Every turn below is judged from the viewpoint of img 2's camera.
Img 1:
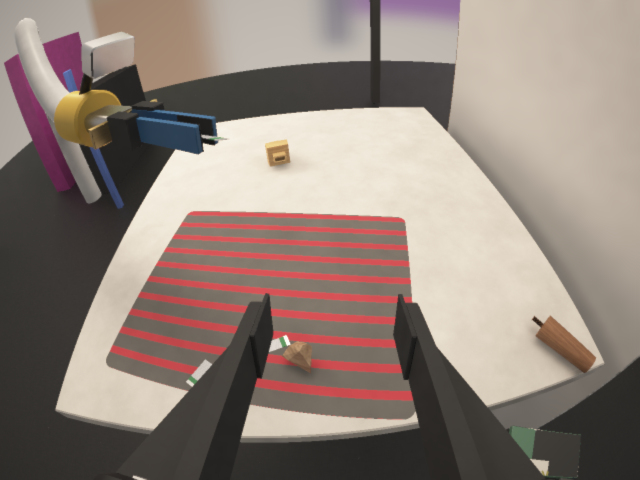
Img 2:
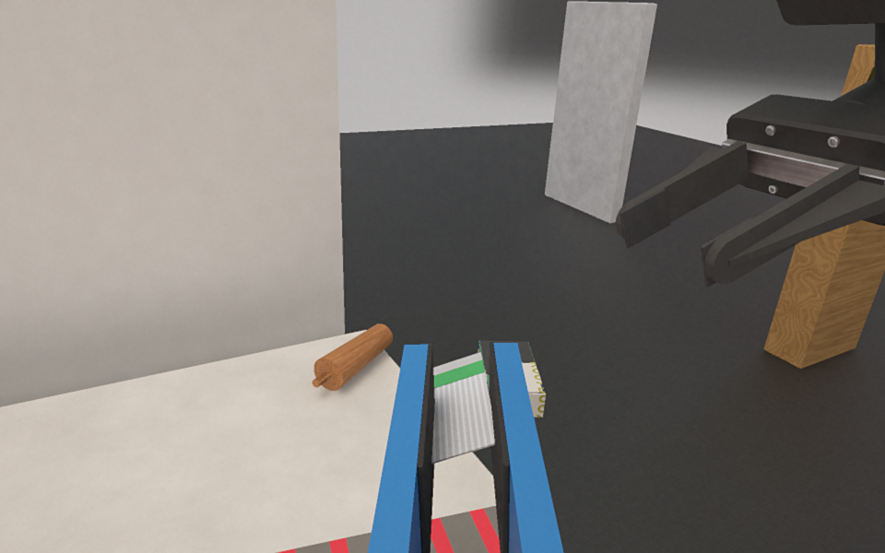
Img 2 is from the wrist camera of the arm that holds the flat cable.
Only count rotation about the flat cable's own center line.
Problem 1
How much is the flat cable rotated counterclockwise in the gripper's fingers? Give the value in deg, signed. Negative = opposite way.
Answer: 18
